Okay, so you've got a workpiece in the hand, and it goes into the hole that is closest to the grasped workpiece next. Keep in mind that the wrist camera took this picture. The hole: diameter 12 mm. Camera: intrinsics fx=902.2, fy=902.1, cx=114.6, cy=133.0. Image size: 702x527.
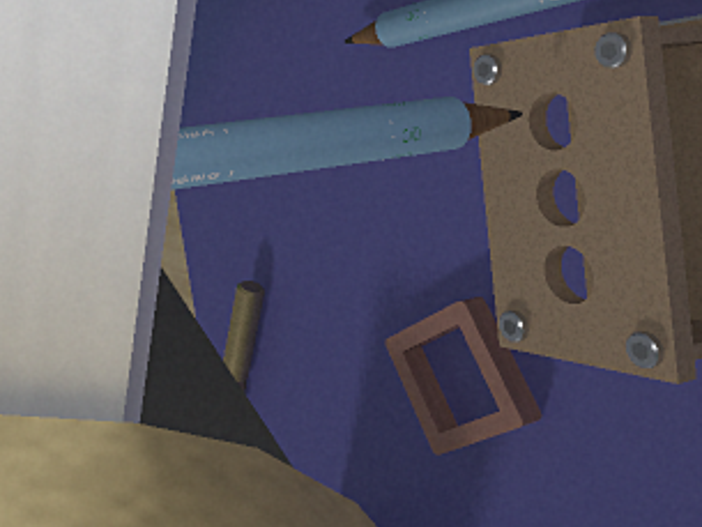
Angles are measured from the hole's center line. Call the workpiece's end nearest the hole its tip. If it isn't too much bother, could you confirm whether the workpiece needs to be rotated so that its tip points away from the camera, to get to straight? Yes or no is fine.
Yes
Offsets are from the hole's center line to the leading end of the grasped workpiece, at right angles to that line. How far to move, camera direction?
1.3 mm toward the camera.
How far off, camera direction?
1.3 mm too far from the camera.
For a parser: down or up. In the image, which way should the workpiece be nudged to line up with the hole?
down
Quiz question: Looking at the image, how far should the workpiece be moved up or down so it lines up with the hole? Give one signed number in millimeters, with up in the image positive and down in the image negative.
-2.2 mm
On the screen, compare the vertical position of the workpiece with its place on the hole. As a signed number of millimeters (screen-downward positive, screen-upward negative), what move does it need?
+2.2 mm
